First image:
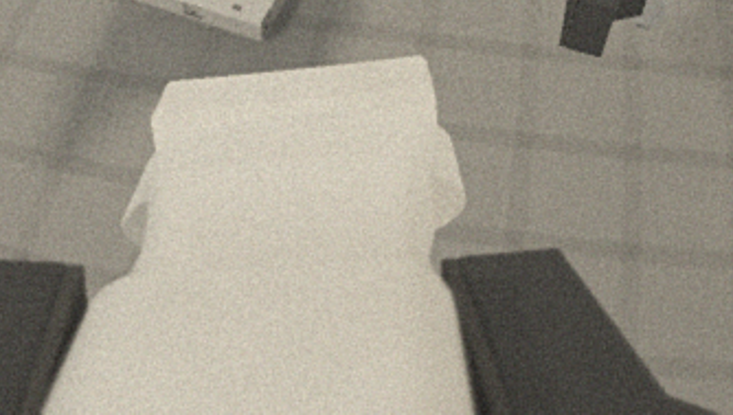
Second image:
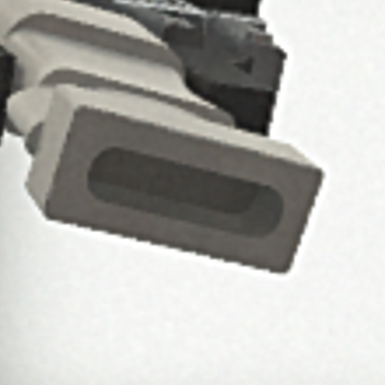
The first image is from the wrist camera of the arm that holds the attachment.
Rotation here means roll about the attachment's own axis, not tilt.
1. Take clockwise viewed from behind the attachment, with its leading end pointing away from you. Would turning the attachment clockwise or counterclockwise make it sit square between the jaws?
Clockwise

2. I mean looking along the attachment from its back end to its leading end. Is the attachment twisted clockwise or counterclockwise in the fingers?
Counterclockwise

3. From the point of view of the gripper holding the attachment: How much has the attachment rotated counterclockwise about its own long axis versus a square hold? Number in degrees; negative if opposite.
+6.6
